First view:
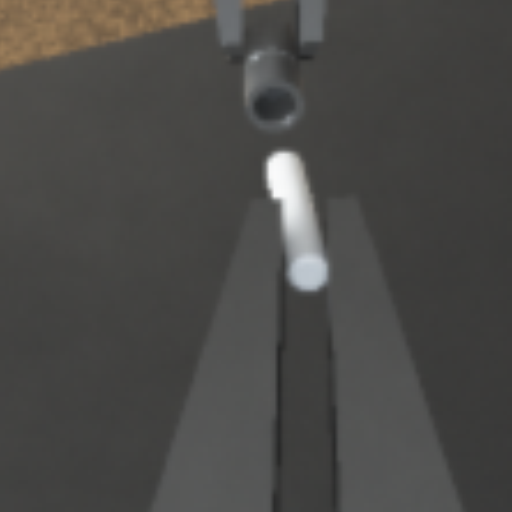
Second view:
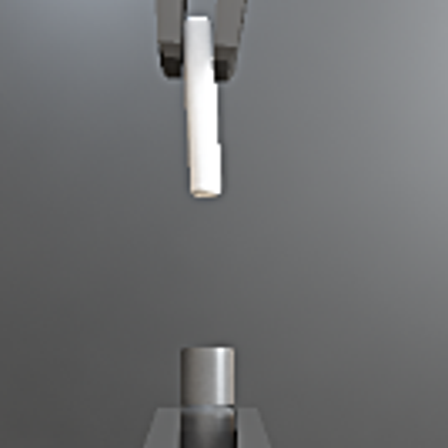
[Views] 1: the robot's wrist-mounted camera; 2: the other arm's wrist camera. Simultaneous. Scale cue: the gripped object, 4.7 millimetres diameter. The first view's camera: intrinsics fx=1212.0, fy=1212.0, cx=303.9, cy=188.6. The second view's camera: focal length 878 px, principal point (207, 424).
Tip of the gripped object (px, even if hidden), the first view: (284, 166)
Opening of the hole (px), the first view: (275, 106)
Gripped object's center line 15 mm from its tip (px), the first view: (297, 222)
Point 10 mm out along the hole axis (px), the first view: (278, 140)
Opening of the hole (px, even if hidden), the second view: (207, 350)
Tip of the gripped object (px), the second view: (206, 194)
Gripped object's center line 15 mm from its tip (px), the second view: (200, 98)
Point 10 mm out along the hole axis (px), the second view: (207, 289)
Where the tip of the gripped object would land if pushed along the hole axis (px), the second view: (206, 347)
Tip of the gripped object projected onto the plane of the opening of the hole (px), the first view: (275, 80)
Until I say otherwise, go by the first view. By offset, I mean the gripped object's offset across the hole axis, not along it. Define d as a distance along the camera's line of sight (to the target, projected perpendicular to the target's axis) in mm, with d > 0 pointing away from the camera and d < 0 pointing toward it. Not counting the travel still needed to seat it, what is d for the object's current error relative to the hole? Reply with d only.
-4.4
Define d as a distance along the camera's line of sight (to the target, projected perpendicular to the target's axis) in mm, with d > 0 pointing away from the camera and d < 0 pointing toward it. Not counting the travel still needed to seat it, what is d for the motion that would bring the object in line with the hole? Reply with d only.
4.4
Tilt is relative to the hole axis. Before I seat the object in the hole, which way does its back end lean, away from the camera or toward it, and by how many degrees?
Toward the camera, by 4.3 degrees.
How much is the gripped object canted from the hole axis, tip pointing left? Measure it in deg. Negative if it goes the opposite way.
3.6
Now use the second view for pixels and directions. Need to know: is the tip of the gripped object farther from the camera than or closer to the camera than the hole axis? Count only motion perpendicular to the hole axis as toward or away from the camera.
Closer
